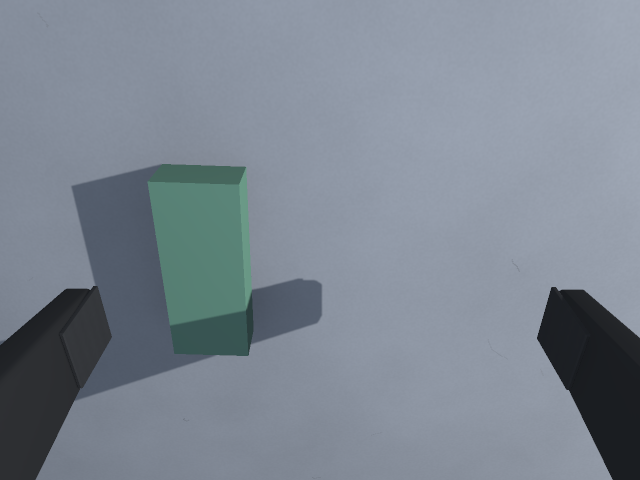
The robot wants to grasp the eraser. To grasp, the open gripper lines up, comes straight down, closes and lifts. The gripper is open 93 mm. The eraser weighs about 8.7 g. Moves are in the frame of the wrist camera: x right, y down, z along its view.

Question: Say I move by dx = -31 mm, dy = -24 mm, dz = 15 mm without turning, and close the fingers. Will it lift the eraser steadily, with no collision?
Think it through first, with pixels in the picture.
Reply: Open fingertips: (6, 205) and (388, 205)
Their height above the table: 3 mm
Way in: clear.
The fingers overlap it by 8 mm from their tips.
Width at the pads: 19 mm
Once gripped, the pads press on it head-on.
Weight: about 8.7 g
Center of mass: (208, 266), 16 mm horizontally from the middle of where it's gripped
The pads can hold that.
Answer: Yes

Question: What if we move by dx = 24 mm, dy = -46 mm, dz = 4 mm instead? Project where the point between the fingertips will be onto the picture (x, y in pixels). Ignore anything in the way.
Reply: (433, 103)

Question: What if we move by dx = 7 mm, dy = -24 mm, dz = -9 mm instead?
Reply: (361, 197)
